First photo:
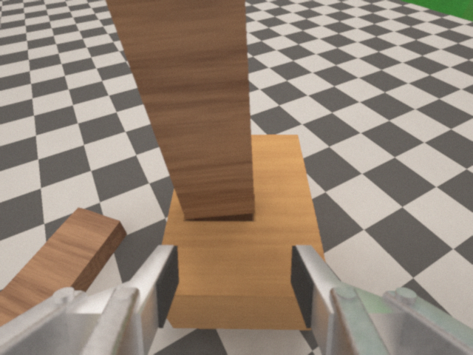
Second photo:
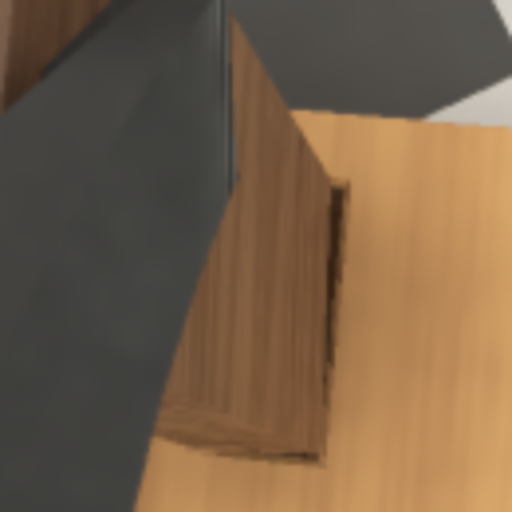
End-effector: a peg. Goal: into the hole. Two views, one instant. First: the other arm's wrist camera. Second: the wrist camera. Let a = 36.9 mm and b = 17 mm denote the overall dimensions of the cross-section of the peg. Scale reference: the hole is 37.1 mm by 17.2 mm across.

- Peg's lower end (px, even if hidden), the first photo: [220, 204]
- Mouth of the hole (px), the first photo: [220, 207]
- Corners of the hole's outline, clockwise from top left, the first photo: [189, 195], [253, 195], [254, 220], [185, 219]
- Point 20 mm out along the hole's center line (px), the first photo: [218, 183]
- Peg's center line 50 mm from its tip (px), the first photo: [206, 131]
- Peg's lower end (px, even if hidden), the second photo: [263, 314]
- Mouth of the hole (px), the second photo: [267, 315]
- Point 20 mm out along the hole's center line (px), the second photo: [238, 303]
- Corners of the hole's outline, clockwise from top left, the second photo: [219, 174], [343, 185], [318, 459], [190, 445]
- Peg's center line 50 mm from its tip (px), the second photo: [185, 249]
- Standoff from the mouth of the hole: 2.5 mm
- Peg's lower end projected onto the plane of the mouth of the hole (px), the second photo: [266, 315]
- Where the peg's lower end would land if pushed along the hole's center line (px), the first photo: [220, 207]
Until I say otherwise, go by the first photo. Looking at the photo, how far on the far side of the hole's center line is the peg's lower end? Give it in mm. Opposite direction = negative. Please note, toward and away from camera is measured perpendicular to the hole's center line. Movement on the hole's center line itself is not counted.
-0.1
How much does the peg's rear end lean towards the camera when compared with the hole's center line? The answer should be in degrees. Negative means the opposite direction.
-1
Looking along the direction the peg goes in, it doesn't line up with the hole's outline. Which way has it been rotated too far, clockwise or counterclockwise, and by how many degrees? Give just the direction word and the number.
counterclockwise 4
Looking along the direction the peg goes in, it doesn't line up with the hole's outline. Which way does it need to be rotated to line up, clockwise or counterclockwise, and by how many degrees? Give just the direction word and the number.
clockwise 4
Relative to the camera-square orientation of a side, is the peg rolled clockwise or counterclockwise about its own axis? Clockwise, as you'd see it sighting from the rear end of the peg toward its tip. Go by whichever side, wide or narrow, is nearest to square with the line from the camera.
Clockwise
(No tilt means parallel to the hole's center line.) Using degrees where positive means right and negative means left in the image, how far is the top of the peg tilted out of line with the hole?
-3°
